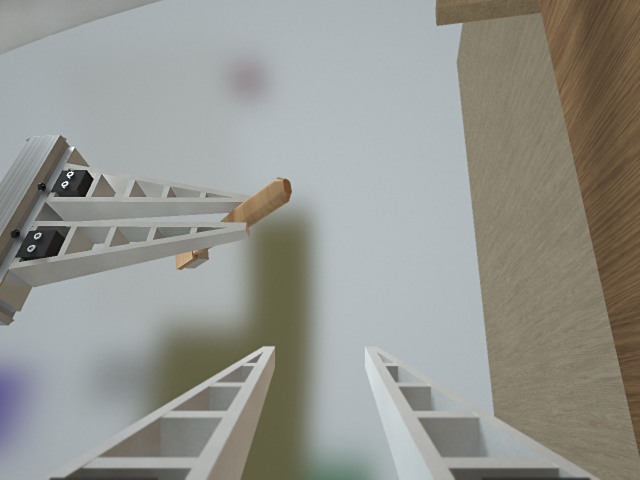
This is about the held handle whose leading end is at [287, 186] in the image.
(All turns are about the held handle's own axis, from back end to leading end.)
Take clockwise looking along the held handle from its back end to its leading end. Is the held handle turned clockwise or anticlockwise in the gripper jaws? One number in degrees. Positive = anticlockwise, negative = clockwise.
-20
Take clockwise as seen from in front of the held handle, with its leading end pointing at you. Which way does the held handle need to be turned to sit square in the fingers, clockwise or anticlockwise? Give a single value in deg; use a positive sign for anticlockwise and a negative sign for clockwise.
-20
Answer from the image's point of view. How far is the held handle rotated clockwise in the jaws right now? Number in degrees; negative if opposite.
-20
